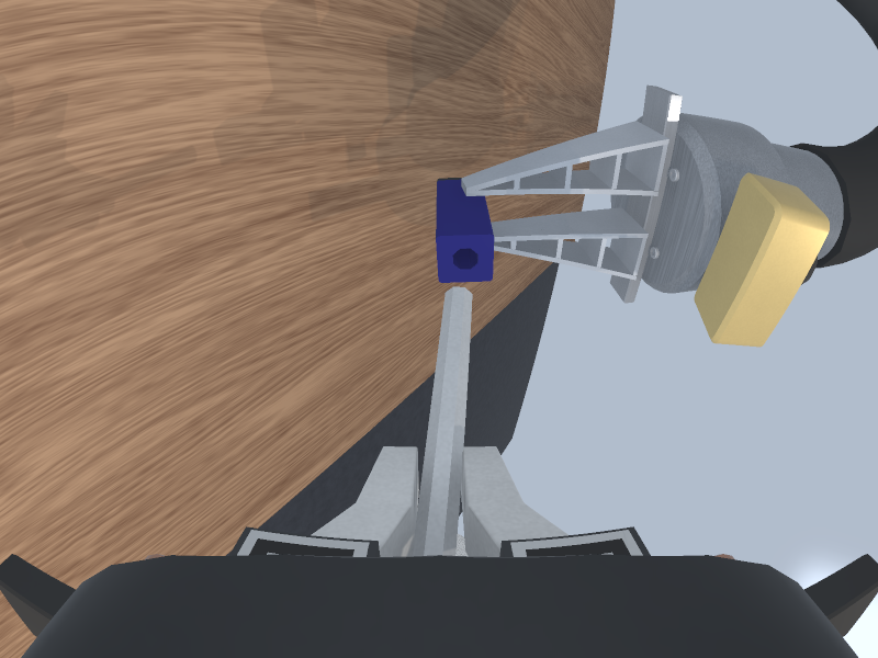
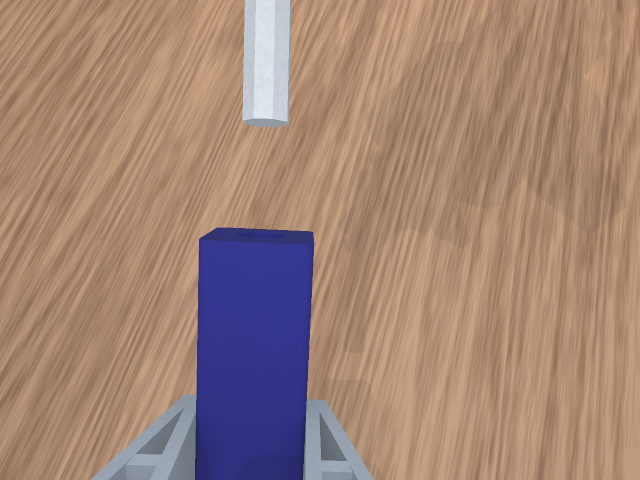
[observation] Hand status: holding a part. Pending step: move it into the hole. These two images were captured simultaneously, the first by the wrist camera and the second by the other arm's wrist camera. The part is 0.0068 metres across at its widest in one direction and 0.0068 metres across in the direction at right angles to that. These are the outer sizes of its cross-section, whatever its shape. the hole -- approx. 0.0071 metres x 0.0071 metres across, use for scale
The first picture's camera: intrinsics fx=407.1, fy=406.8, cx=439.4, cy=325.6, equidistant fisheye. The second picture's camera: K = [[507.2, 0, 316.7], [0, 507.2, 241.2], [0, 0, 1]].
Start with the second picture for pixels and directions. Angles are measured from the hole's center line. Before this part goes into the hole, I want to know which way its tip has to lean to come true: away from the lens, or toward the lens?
Away from the lens

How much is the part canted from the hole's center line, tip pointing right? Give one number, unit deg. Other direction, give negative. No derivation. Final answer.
+0.7

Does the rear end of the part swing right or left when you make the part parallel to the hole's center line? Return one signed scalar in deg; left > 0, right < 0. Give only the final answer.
-0.7

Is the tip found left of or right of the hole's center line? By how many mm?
0 mm

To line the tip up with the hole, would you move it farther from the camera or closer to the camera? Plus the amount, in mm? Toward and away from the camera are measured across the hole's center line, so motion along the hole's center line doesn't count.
Closer, 3 mm
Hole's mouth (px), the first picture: (465, 259)
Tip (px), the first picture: (458, 297)
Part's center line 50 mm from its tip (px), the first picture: (441, 484)
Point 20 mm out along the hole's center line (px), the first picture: (469, 304)
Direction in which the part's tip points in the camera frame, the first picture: [0.09, -0.69, 0.71]
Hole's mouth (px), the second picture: (261, 235)
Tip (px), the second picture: (266, 123)
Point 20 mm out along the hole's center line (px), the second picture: (265, 101)
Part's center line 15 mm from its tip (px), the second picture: (268, 24)
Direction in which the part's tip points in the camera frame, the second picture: [-0.03, 1.00, 0.05]
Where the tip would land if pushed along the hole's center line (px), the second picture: (262, 233)
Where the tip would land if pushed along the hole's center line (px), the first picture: (456, 260)

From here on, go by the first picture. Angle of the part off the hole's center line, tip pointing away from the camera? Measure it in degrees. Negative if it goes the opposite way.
-0.9

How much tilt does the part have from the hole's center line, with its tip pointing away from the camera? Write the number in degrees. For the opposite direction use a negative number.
-0.9
